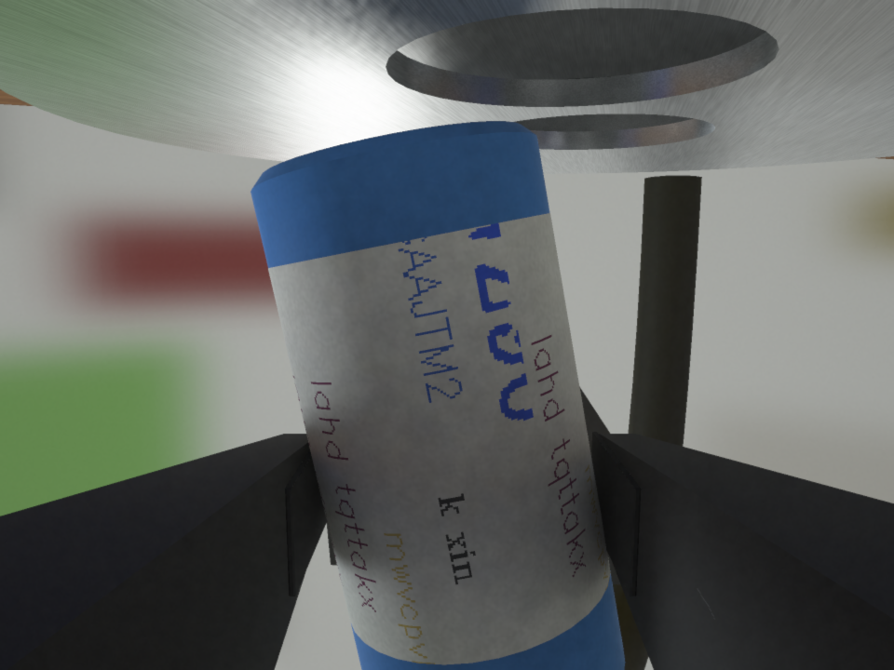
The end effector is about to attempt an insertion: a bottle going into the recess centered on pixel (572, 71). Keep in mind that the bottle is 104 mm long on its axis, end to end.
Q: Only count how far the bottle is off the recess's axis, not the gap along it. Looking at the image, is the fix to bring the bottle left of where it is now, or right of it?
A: The fix is to bring it right.
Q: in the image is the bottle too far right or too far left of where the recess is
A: too far left
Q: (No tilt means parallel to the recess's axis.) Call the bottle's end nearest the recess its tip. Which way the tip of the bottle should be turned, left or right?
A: It should be turned to the right.
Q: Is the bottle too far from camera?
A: Yes
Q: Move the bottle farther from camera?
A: No
